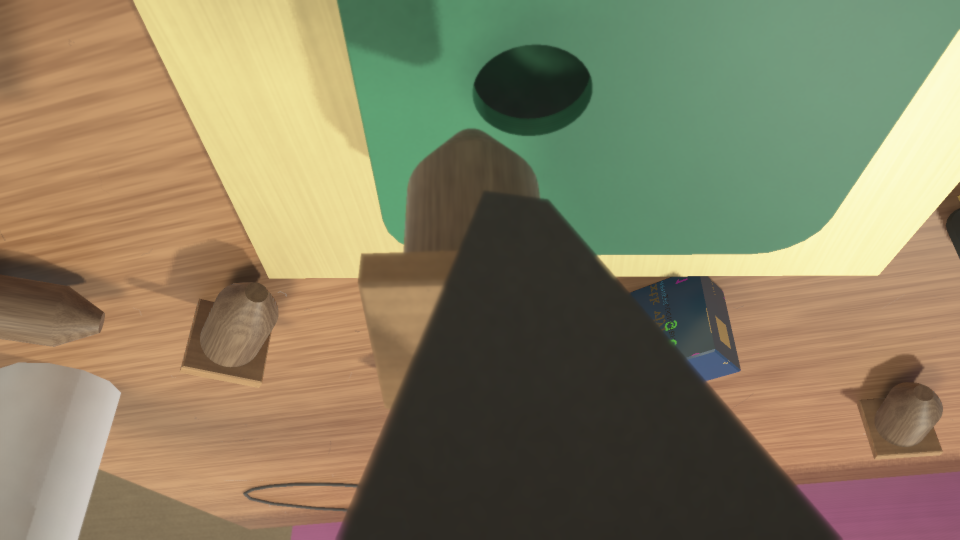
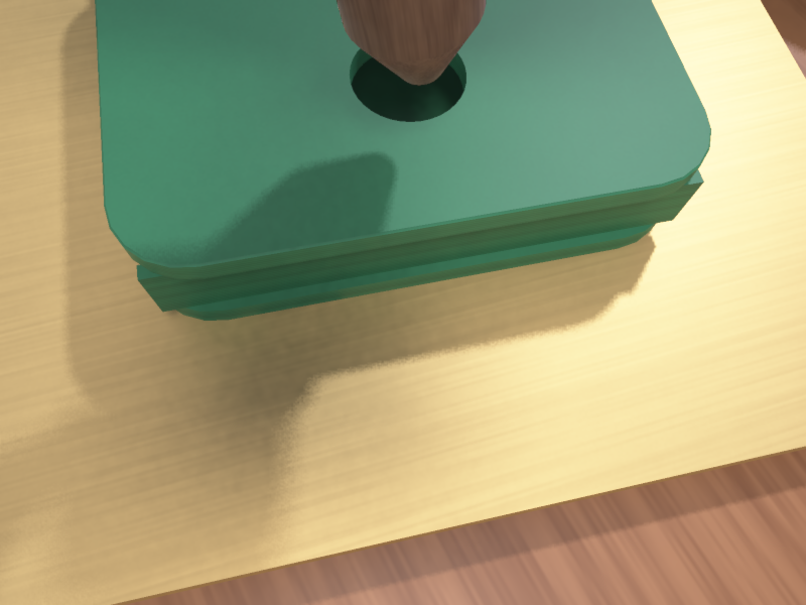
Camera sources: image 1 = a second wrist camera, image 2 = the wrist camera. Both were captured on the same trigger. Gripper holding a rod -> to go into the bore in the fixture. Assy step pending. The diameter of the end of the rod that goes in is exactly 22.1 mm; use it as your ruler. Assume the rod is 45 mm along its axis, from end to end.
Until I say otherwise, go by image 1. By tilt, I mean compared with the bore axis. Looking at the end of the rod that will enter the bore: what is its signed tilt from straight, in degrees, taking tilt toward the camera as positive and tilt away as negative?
-9°
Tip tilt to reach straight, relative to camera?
9° toward the camera.
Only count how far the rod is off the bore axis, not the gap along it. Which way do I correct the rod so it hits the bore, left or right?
right
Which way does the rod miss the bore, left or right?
left
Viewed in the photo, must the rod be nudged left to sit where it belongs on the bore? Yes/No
No
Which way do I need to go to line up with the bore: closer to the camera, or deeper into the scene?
Deeper into the scene.
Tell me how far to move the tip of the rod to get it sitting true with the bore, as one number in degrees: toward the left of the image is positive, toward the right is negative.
-2°
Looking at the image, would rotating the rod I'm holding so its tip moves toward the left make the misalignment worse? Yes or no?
Yes
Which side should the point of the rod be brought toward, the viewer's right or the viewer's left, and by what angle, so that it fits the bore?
The viewer's right, 2°
